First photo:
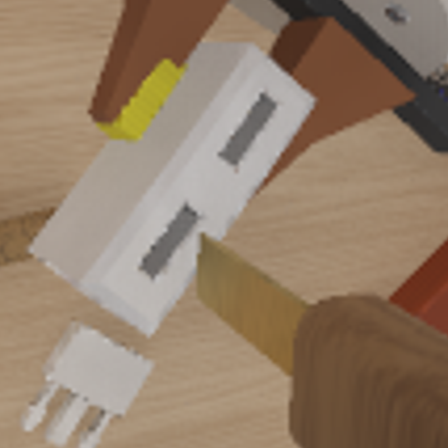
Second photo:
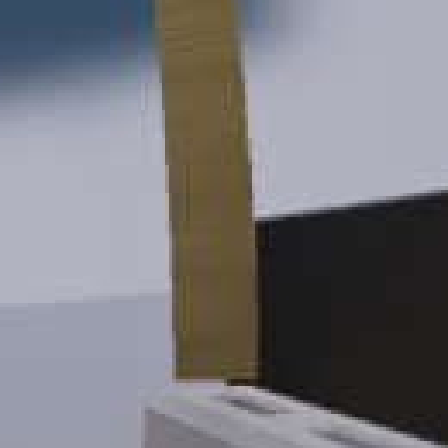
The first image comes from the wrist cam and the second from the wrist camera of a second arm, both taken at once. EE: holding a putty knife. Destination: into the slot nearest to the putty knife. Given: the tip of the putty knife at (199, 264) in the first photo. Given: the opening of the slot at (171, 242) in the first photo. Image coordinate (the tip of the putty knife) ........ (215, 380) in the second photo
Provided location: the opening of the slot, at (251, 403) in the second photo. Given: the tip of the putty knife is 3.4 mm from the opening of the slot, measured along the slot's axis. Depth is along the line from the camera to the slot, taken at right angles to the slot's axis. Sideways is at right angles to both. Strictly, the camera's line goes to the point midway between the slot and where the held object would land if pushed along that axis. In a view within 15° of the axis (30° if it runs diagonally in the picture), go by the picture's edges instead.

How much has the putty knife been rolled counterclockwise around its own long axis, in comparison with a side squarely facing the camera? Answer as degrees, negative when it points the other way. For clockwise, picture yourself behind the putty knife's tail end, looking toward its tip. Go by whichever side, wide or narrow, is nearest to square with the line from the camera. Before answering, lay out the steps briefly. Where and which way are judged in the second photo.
Across its tip, its midline runs from (175, 380) to (256, 379)
Square to the camera, that would run from (171, 381) to (259, 377)
So it's rolled about 23° clockwise
Final answer: -23
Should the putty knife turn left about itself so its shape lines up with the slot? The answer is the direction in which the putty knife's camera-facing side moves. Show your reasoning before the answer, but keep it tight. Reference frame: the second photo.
Across its tip, its midline runs from (175, 380) to (256, 379)
Matched to the slot, that would run from (196, 378) to (236, 381)
So it's rolled about 40° right
Final answer: Yes
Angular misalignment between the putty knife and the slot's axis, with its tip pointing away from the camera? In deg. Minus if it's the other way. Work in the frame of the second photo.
-5
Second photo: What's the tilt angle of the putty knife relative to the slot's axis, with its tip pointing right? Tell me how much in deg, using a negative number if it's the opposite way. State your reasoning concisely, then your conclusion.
Tip at (215, 380)
30 mm back along its center line: (206, 138)
If it were straight, that would be at (217, 135)
The difference has a component of 11.4 px left
At about 7.83 px/mm, that's 11.4 / 7.83 = 1.5 mm
Its tail end leans asin(1.5 / 30) = 3° that way, so its tip points right
Final answer: 3
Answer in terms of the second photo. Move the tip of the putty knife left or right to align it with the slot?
Right
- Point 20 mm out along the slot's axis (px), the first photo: (219, 262)
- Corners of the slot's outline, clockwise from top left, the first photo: (186, 203), (202, 216), (155, 280), (139, 267)
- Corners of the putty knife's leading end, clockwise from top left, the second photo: (174, 380), (177, 380), (257, 379), (255, 379)
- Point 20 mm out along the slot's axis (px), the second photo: (255, 243)
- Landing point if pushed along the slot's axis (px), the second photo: (214, 406)
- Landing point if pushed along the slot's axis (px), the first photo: (191, 260)
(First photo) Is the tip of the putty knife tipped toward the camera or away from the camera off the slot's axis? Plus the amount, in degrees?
Away, 1°
